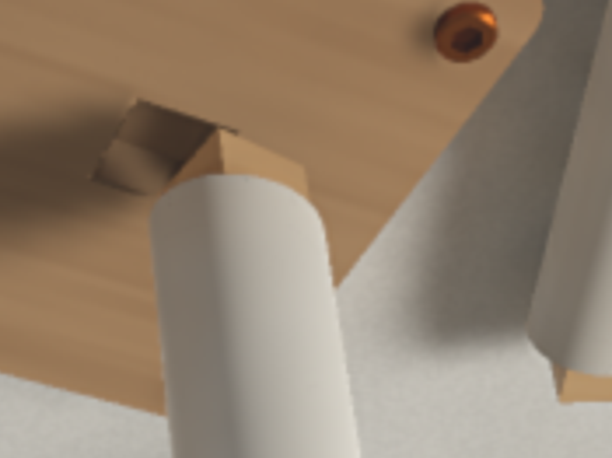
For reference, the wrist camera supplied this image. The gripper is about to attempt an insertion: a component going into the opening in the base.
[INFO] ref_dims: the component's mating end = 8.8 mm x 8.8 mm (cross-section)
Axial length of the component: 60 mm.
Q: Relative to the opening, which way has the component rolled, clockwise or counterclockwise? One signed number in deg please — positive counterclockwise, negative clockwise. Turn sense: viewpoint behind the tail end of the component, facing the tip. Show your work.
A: Across its tip, its midline runs from (189,161) to (269,196)
Matched to the opening, that would run from (185,166) to (273,191)
So it's rolled about 9° clockwise
So: -9

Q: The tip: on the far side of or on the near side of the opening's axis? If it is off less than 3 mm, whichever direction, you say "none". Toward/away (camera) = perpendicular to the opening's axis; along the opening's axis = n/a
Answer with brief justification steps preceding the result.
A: Tip at (229,178), opening at (162,156)
Gap along the axis ≈ 5.3 mm
Pushed straight in, it lands at (225,135)
Its miss has a component of 13.6 px to the near side
Scale that way ≈ 9.0 px/mm
Offset = 13.6 / 9.0 = 1.5 mm
So: none
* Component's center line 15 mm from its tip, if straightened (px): (243,311)
